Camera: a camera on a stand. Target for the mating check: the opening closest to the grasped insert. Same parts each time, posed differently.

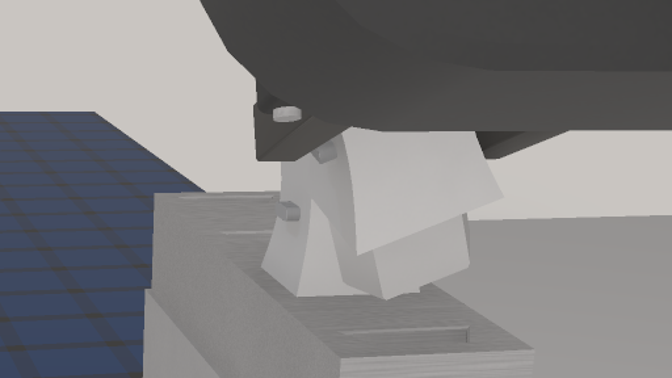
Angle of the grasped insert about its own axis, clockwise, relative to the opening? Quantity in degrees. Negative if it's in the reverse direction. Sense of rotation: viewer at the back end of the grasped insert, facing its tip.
0
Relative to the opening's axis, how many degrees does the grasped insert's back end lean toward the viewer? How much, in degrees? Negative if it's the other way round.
23
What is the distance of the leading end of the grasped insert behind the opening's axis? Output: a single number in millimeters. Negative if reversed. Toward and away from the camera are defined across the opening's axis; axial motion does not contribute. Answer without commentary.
-4.4

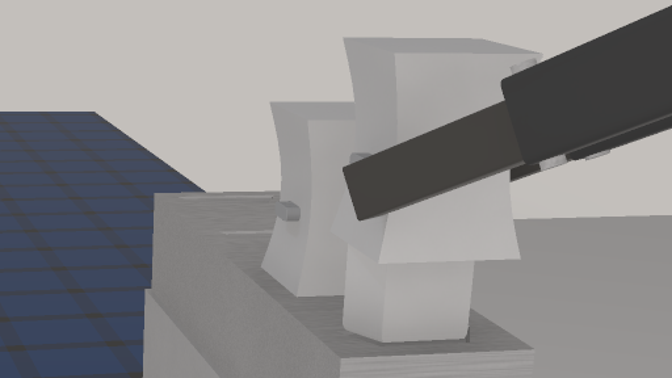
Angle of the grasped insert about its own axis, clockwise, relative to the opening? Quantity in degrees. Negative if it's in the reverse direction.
0
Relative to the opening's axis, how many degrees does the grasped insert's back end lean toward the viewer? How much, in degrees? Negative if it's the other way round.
0
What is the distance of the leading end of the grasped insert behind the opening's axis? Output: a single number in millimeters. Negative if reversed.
0.0

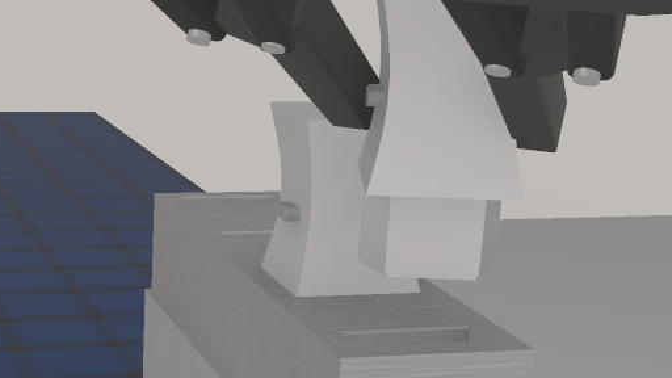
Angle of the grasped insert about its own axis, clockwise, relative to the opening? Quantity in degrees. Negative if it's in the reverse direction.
17
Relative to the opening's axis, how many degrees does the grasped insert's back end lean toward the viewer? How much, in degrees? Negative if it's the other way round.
3
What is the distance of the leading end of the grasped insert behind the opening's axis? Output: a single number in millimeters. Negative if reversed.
1.0

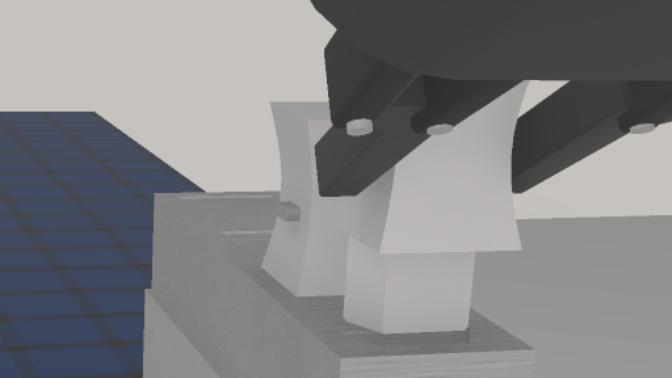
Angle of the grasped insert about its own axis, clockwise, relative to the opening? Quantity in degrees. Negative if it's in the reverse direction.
0
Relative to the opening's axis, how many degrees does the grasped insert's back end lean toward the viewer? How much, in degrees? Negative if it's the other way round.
0
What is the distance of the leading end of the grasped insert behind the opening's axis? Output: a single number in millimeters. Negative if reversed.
0.0

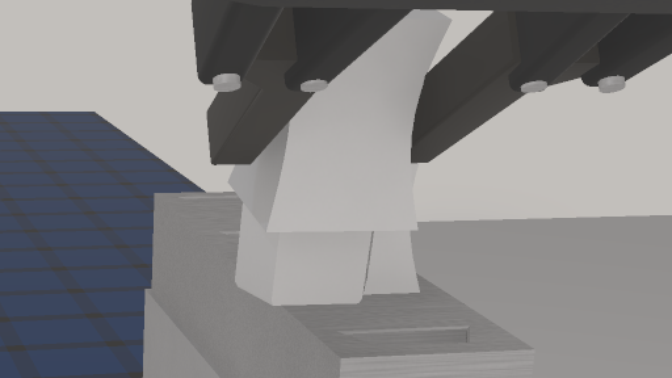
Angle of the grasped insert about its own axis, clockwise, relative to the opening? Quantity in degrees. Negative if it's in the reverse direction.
0
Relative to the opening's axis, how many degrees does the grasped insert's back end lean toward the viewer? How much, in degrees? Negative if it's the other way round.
8
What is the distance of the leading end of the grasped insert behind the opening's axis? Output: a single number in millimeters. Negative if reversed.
-11.1

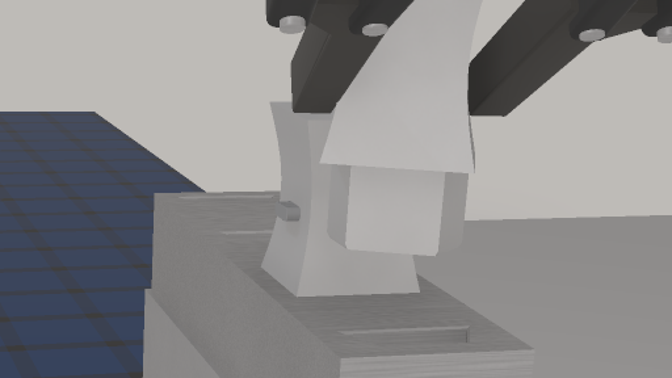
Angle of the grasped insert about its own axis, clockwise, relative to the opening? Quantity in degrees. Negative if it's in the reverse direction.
25
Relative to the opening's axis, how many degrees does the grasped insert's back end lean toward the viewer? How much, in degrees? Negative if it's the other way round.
0
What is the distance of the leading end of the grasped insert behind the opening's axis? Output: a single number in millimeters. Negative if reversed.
5.6
